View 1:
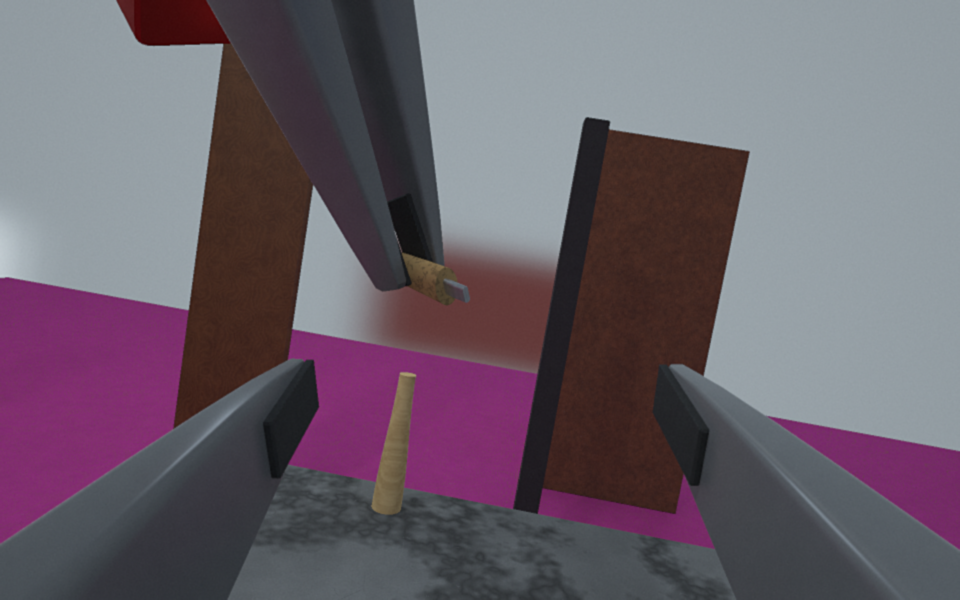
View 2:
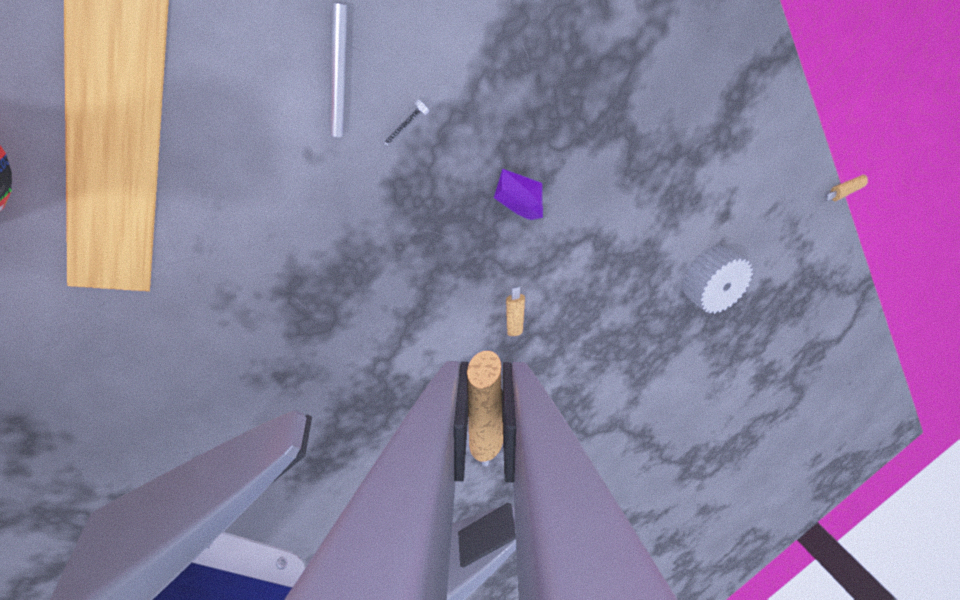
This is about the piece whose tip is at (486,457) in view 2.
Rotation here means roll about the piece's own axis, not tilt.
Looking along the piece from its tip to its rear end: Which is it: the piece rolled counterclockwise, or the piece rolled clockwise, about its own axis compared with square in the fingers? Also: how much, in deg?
counterclockwise, 11°

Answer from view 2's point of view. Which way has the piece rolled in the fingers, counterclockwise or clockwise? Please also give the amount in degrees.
clockwise, 11°

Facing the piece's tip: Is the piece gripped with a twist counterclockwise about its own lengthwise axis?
yes
